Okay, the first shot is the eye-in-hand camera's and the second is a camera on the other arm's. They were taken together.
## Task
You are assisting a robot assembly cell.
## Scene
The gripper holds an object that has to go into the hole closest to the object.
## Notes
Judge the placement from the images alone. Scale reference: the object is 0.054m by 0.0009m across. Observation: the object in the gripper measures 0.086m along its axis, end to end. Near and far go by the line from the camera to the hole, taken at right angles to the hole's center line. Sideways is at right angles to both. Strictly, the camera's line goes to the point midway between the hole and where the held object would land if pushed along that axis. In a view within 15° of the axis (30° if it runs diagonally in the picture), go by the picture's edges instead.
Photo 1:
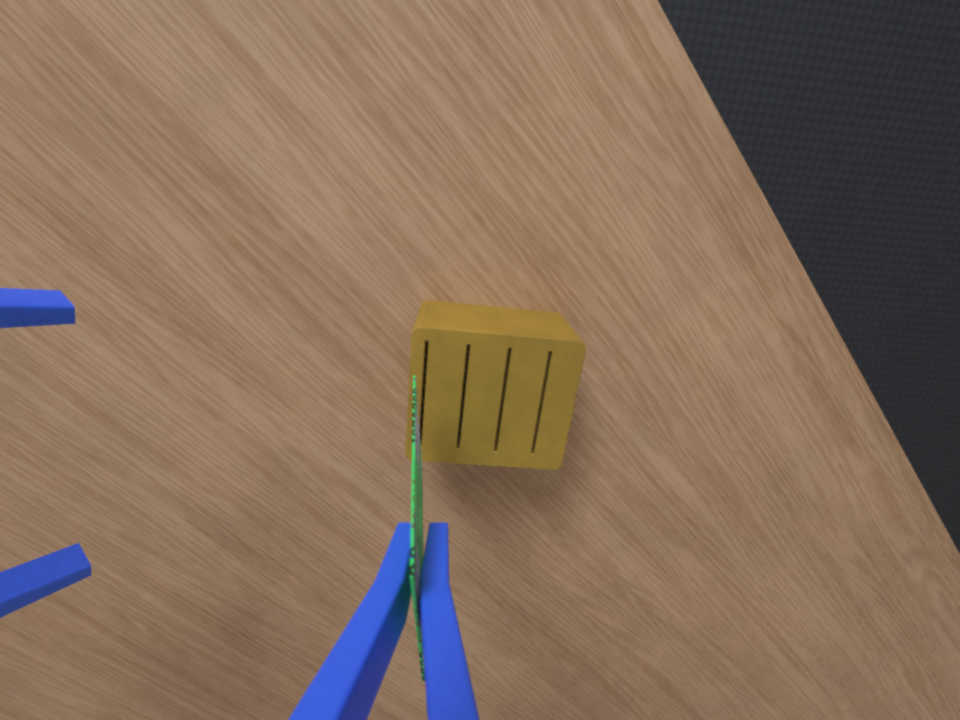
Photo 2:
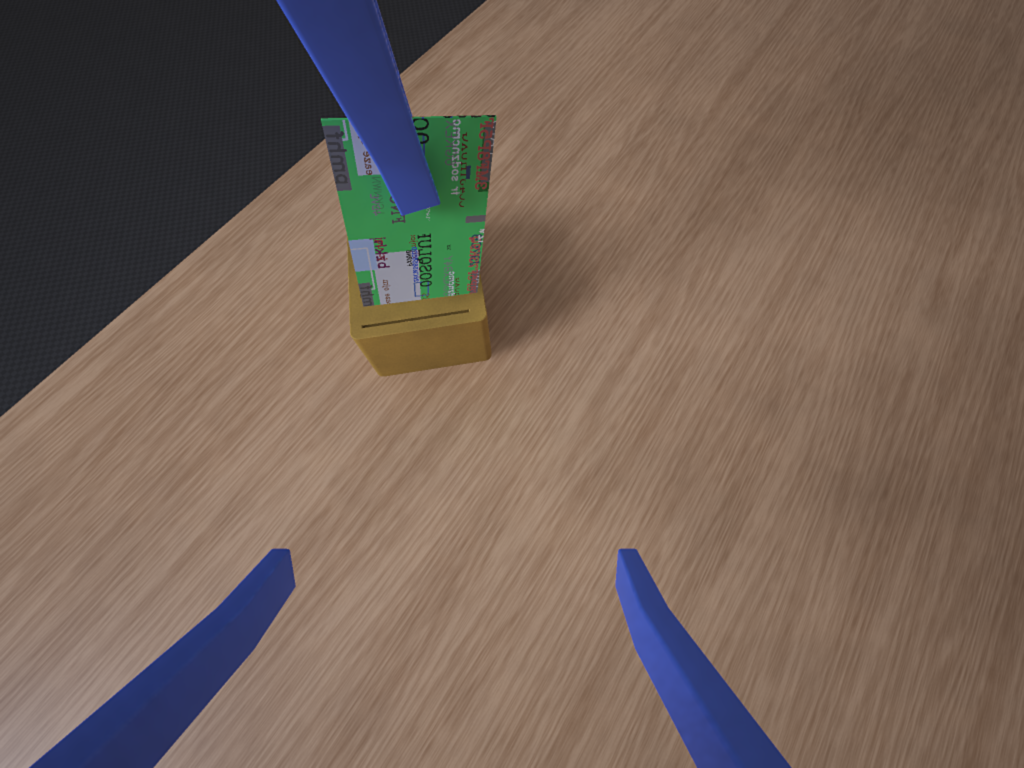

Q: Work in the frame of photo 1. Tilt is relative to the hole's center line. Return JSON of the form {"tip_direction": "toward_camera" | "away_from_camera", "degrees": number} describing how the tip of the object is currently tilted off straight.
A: {"tip_direction": "toward_camera", "degrees": 9}
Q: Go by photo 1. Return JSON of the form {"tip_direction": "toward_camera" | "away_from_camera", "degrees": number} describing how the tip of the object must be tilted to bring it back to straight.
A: {"tip_direction": "away_from_camera", "degrees": 9}
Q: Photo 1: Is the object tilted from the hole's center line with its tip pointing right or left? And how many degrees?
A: Left, 6 degrees
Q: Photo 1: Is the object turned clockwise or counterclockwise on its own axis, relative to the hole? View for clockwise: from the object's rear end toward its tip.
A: Counterclockwise
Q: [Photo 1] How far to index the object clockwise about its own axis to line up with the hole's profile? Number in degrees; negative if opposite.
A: 6
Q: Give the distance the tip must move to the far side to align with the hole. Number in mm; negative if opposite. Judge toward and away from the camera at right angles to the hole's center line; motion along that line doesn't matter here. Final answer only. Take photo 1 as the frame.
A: -6
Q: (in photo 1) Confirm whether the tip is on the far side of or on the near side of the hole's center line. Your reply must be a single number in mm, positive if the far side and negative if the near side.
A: 6
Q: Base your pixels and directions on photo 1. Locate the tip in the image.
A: [418, 426]
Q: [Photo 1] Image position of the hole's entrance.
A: [423, 396]
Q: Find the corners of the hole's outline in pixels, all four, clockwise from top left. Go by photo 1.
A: [425, 342], [428, 343], [421, 445], [418, 444]
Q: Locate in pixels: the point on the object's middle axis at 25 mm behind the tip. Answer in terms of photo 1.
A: [418, 468]
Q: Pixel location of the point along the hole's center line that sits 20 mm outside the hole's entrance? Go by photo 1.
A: [419, 417]
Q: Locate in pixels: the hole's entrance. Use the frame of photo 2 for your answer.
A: [416, 318]
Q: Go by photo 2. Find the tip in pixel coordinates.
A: [422, 298]
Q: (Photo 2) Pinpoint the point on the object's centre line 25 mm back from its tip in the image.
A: [420, 260]
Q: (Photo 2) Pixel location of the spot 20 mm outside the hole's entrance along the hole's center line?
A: [407, 296]
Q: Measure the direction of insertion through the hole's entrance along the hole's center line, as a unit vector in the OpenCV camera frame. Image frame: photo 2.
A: [0.01, 0.39, 0.92]
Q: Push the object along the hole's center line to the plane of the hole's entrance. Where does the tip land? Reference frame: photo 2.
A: [428, 317]
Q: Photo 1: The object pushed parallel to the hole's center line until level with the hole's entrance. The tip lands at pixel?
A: [421, 408]
